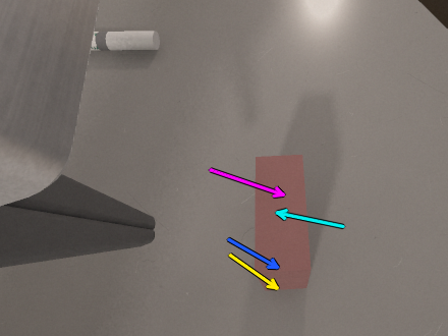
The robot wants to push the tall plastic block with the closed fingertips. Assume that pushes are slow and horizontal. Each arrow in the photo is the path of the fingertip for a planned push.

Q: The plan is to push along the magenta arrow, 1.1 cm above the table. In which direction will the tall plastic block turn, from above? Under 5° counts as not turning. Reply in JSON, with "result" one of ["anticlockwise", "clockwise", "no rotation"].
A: {"result": "clockwise"}
